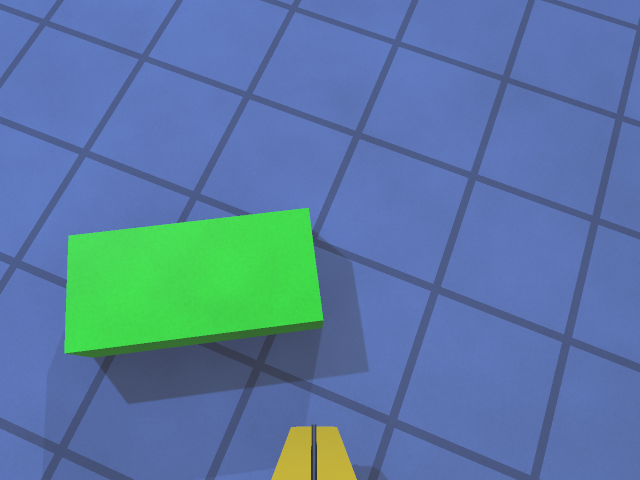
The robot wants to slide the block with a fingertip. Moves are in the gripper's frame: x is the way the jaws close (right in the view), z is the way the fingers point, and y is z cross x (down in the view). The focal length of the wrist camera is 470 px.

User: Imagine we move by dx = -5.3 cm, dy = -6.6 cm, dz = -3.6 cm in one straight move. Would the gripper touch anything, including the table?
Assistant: No

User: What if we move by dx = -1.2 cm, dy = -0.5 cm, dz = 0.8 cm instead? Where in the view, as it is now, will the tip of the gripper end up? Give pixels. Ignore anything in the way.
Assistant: [274, 406]
